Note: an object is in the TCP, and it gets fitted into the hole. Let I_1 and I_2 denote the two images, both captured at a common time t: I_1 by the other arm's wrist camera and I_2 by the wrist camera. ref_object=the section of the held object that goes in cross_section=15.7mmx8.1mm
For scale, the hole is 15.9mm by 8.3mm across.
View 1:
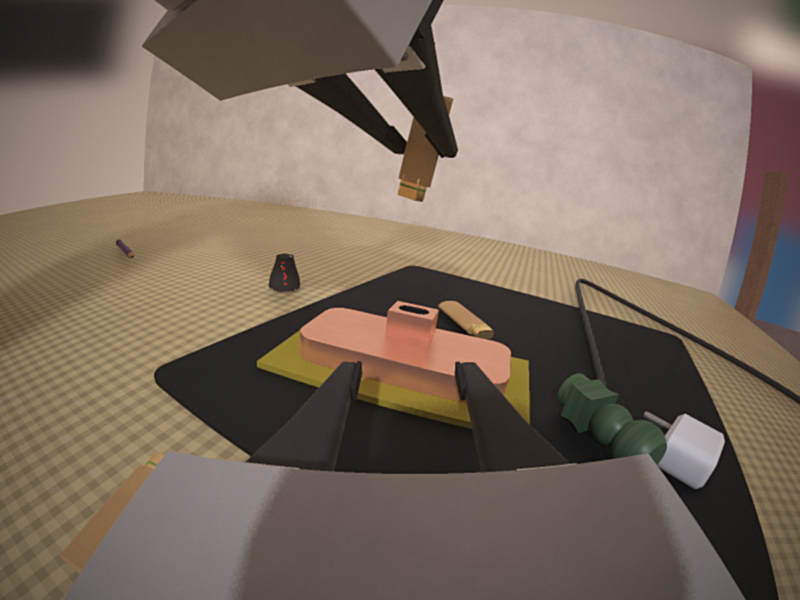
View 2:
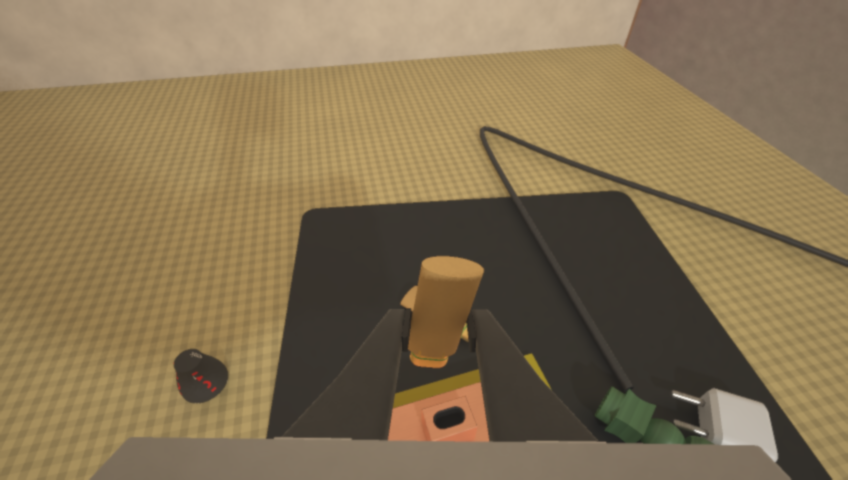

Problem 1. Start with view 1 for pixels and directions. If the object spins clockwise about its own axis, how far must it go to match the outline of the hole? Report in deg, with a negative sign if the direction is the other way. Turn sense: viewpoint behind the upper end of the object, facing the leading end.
-18.6

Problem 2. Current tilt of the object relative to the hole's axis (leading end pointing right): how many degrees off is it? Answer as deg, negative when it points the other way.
-7.0

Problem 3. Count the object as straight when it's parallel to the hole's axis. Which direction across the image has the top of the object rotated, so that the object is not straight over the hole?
Right

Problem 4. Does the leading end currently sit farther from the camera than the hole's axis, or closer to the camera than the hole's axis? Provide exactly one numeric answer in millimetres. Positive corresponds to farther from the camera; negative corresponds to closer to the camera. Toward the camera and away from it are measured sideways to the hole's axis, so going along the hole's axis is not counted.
+6.5

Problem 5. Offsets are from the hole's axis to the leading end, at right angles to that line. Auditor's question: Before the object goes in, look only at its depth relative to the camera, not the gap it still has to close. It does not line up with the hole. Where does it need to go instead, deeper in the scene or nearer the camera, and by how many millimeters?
Nearer the camera, 6.5 mm

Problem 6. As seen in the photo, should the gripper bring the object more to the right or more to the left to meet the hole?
It should bring it more to the right.

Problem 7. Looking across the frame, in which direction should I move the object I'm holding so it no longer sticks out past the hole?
To the right.

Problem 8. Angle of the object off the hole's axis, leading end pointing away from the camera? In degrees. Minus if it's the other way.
+2.4

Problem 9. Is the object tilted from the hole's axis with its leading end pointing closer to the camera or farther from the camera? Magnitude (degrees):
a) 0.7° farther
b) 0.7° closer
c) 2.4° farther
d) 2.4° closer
c
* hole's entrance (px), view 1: [413, 309]
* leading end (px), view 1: [410, 198]
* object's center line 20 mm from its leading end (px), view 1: [419, 162]
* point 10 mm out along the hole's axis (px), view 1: [416, 293]
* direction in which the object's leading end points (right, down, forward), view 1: [-0.23, 0.90, 0.37]
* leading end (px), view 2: [428, 358]
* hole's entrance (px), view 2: [449, 417]
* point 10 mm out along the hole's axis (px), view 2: [450, 409]
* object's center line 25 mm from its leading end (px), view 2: [437, 324]
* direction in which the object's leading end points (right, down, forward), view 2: [-0.14, 0.72, 0.68]
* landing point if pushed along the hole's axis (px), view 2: [426, 416]
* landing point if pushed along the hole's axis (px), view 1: [397, 303]
